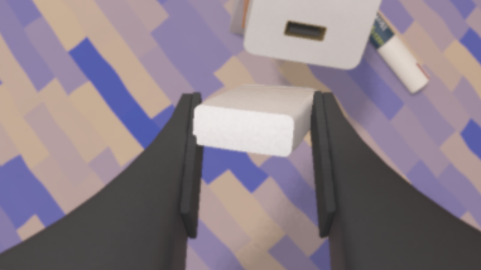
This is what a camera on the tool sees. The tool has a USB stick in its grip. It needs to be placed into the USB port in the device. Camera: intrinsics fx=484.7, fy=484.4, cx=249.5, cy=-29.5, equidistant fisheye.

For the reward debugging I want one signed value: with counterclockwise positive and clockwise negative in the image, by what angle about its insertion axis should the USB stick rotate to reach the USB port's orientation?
-12°

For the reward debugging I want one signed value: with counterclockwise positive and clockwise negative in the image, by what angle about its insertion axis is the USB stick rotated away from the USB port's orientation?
12°

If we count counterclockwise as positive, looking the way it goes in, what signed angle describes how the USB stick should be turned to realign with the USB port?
-12°

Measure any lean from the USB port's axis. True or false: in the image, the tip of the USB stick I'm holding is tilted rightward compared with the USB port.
True

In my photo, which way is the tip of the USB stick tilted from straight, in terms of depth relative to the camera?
Away from the camera

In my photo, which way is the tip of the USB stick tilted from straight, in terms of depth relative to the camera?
Away from the camera

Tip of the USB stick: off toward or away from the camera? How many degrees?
Away, 32°

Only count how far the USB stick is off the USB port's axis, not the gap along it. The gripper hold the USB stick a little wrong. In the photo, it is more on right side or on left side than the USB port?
Left side
